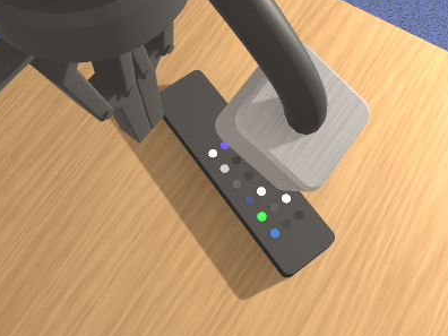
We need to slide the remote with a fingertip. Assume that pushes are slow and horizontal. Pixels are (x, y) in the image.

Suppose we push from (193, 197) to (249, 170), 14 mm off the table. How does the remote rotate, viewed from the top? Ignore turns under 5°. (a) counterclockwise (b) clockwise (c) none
a
